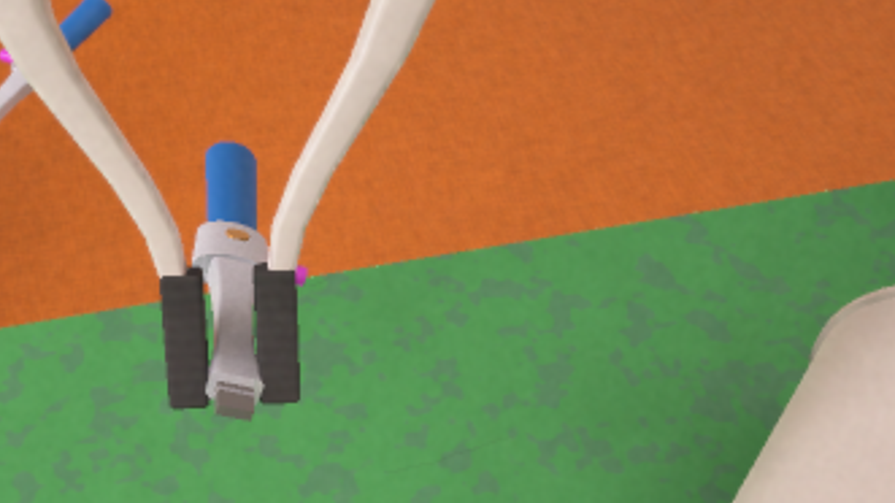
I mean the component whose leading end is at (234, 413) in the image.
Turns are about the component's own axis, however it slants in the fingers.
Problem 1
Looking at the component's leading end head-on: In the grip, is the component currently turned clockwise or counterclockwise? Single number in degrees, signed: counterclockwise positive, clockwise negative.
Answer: -18
